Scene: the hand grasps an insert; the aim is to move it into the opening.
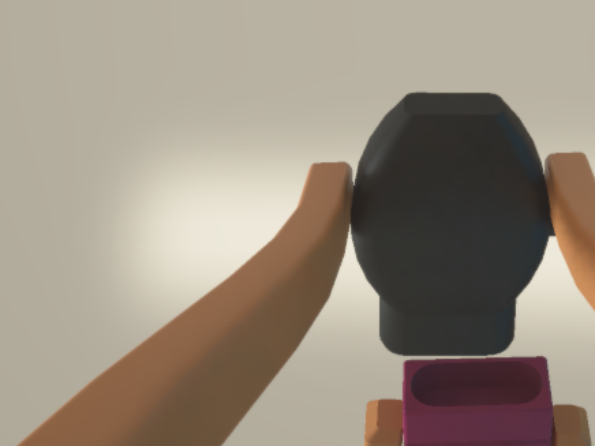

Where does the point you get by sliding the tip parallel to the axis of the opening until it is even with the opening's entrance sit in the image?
(447, 388)

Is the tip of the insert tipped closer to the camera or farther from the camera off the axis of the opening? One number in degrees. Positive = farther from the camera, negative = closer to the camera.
-9.0

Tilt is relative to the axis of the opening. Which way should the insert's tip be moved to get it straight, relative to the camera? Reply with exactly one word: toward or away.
away

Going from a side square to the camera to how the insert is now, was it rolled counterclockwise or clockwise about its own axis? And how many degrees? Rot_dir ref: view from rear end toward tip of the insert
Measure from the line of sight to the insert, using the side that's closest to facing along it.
counterclockwise, 2.2 deg

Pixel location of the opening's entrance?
(476, 383)

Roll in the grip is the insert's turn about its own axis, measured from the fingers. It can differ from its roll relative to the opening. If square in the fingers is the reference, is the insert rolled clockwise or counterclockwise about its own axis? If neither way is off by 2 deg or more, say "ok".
ok

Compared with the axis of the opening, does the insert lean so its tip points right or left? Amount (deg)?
left, 1.5 deg

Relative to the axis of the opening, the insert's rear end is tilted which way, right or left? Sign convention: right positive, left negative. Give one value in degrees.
+1.5

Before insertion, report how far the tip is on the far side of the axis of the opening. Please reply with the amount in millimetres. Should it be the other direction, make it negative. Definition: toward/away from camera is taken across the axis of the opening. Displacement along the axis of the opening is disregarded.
-1.1

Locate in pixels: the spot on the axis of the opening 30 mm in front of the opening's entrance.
(477, 251)

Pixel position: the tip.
(446, 339)
